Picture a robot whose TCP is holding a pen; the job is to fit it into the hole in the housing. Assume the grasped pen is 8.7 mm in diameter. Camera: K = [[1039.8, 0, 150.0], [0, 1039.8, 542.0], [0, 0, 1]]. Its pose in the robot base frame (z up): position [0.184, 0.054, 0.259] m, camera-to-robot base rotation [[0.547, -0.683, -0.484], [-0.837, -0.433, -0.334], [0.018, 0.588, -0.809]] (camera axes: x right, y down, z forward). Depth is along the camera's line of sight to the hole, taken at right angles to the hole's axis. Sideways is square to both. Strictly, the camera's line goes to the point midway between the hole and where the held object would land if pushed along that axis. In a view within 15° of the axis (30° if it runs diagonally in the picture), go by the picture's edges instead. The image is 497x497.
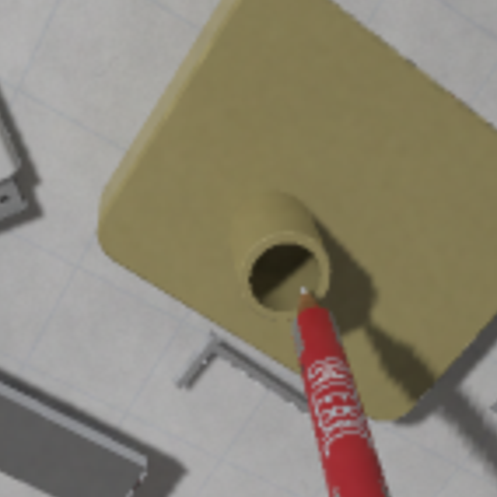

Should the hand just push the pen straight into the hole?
Not yet. Move the pen 0.29 cm to the left and 0.30 cm toward the viewer. Then guide it straight in.
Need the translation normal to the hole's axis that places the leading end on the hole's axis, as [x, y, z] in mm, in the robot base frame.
[-0.7, 4.1, 0.0]
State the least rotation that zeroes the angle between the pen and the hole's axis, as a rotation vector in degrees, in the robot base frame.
[2, 1, 0]
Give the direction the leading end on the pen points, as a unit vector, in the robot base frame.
[0.01, -0.03, -1.00]
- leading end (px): (303, 288)
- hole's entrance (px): (285, 277)
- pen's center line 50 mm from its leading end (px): (333, 399)
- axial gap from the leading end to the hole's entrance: 0.18 cm
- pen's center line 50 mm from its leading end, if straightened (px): (342, 401)
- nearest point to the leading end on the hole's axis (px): (286, 281)
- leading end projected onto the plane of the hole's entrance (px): (302, 285)
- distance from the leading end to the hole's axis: 0.42 cm
